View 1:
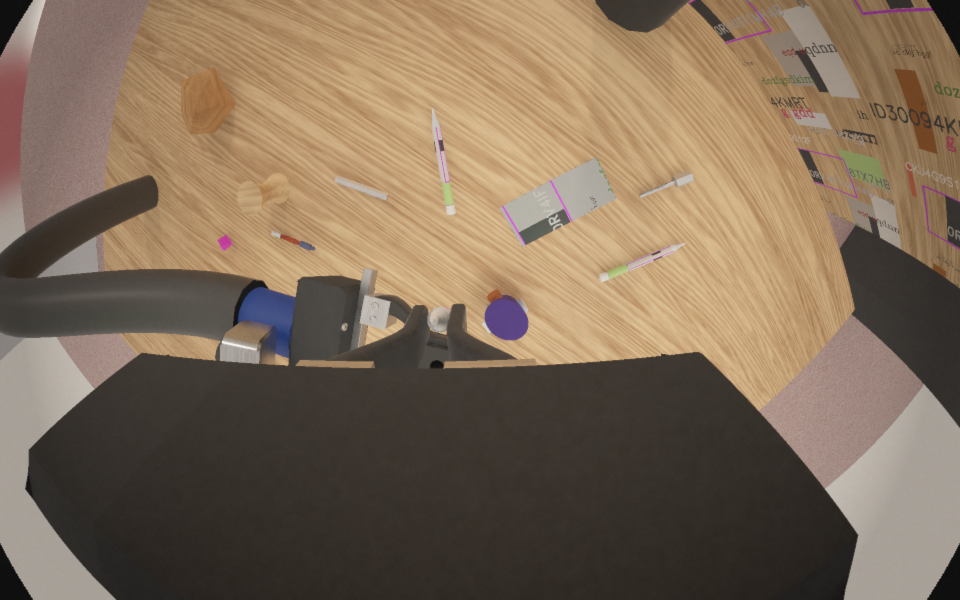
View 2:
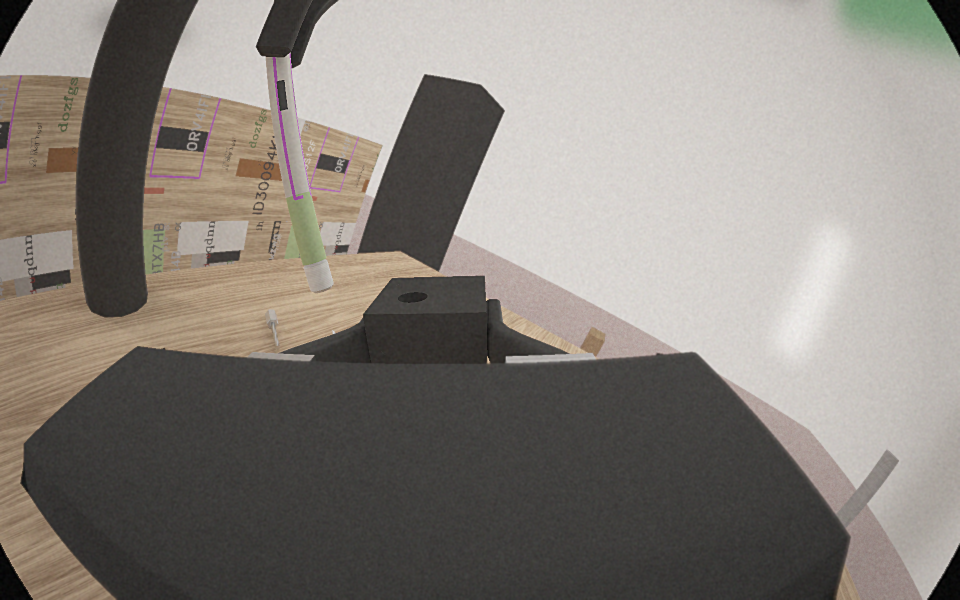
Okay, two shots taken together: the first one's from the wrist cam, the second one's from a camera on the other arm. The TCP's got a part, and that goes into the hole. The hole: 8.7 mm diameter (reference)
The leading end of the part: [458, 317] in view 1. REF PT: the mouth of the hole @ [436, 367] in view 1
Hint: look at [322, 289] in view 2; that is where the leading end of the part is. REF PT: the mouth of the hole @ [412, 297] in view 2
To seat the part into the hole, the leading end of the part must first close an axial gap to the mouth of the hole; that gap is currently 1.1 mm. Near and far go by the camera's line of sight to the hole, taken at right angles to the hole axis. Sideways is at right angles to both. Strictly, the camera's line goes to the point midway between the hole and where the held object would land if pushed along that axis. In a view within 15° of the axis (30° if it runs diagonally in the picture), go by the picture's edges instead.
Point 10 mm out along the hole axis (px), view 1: [434, 372]
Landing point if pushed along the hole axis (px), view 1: [458, 317]
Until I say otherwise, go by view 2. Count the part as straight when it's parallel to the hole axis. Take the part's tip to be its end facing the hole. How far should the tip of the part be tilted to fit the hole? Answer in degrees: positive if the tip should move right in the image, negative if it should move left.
-7.4°
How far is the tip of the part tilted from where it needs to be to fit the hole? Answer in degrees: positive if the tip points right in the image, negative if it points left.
+7.4°
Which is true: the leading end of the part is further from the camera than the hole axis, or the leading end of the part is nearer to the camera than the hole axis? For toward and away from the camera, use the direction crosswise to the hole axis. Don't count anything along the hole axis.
Further
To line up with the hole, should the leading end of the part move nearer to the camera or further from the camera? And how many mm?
17.1 mm nearer
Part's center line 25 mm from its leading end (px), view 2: [302, 215]
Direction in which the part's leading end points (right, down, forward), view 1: [0.01, 0.05, 1.00]
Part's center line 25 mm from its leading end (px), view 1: [454, 318]
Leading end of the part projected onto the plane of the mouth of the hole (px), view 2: [323, 292]
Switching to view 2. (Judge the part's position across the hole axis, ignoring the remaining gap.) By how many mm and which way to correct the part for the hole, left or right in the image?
27.3 mm right
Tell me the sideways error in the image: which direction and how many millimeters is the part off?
Left, 27.3 mm
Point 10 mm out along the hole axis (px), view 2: [409, 263]
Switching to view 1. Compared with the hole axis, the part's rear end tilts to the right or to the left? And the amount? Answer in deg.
0.7° right
